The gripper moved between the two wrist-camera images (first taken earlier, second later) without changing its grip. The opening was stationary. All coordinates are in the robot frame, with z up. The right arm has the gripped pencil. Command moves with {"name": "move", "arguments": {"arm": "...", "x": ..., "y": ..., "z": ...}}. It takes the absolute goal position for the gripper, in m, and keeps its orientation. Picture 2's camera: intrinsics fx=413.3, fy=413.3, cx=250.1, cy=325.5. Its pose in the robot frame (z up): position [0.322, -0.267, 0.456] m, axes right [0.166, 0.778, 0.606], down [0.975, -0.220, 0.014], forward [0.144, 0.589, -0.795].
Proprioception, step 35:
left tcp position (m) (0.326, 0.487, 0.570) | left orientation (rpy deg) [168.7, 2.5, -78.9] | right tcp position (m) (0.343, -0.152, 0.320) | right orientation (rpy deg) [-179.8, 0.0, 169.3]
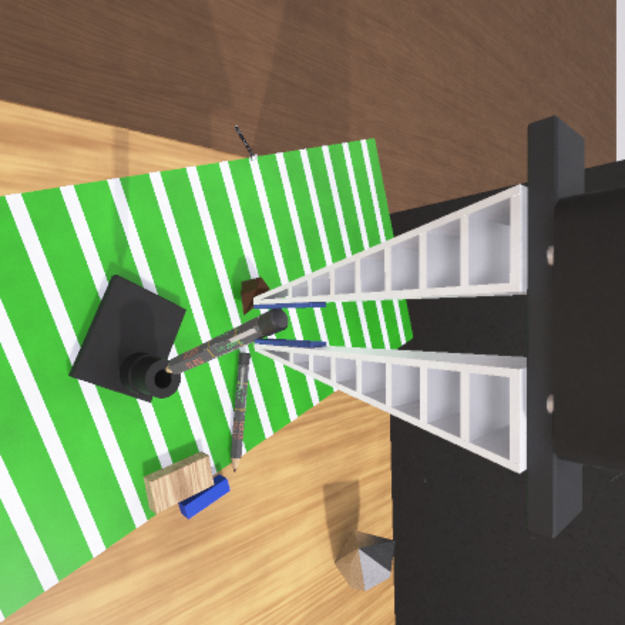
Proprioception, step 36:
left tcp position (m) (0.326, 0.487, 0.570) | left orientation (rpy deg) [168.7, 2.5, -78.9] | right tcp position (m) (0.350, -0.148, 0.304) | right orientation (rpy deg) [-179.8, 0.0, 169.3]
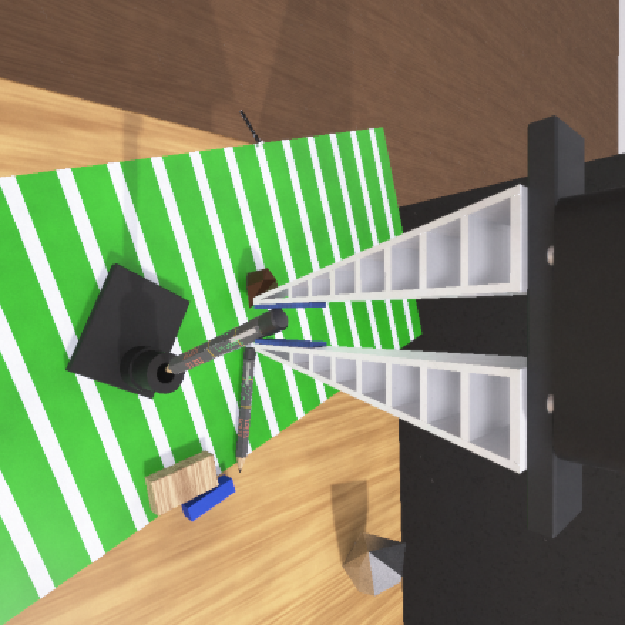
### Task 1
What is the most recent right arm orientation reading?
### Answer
[-179.8, 0.0, 169.3]
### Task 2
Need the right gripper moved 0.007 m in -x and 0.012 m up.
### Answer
{"name": "move", "arguments": {"arm": "right", "x": 0.343, "y": -0.148, "z": 0.316}}
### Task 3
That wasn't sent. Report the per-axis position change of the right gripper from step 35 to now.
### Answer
(0.007, 0.004, -0.016)
